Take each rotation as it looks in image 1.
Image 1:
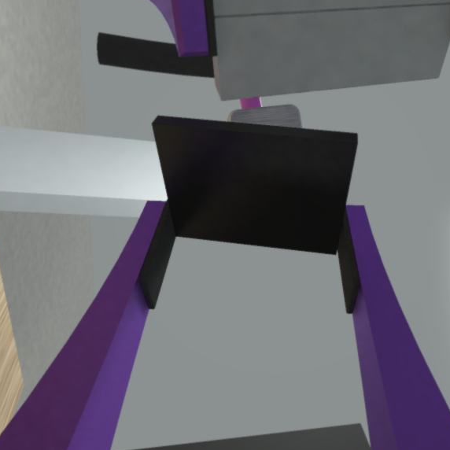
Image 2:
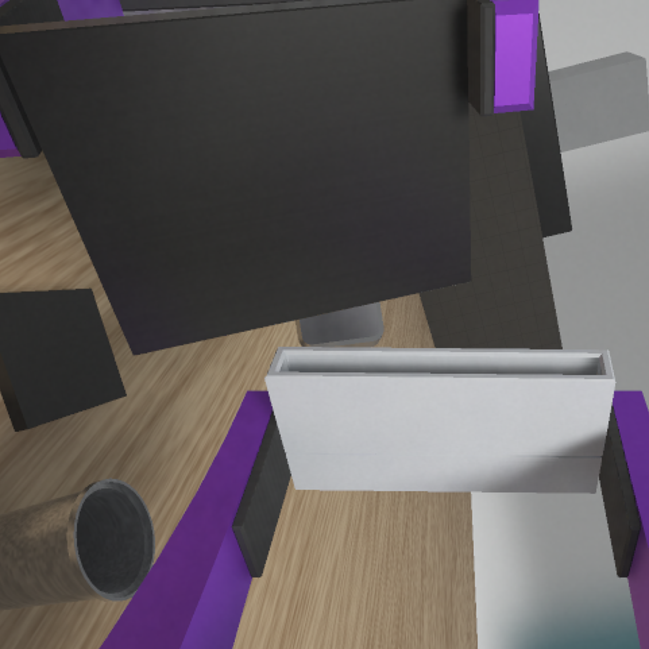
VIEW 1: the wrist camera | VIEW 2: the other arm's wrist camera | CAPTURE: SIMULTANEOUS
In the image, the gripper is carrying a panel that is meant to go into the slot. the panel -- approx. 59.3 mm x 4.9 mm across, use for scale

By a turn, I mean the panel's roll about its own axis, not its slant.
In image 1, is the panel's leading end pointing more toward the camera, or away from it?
toward
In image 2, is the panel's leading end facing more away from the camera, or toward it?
away
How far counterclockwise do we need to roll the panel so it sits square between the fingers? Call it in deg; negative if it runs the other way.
+7
